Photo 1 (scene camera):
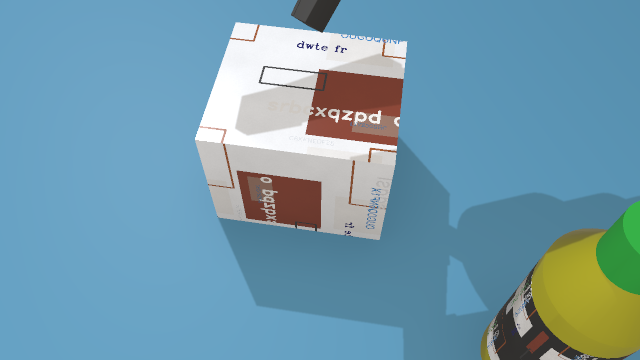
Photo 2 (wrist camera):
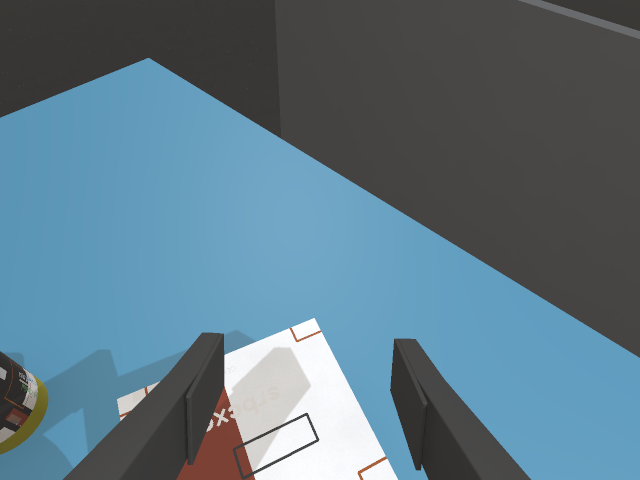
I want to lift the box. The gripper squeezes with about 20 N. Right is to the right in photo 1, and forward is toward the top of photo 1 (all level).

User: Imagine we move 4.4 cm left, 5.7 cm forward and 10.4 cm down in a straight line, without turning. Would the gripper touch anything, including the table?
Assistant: Yes.
